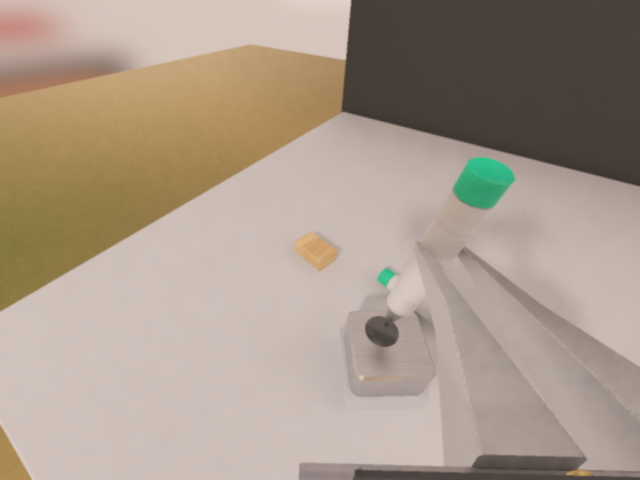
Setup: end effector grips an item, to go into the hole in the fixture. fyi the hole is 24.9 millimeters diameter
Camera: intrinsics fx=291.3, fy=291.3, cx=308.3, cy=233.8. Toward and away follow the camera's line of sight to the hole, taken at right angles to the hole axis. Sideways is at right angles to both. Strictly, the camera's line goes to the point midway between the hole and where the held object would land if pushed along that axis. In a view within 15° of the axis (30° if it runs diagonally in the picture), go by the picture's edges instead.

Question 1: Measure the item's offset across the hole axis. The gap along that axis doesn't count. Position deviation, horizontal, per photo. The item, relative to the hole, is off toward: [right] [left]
Right
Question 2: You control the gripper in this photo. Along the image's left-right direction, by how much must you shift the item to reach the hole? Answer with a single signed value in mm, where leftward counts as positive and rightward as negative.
+1.2 mm
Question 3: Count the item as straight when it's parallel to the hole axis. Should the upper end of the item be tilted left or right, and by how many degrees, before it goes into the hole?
Left, 7 degrees
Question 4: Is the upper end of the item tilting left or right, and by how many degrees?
Right, 7 degrees
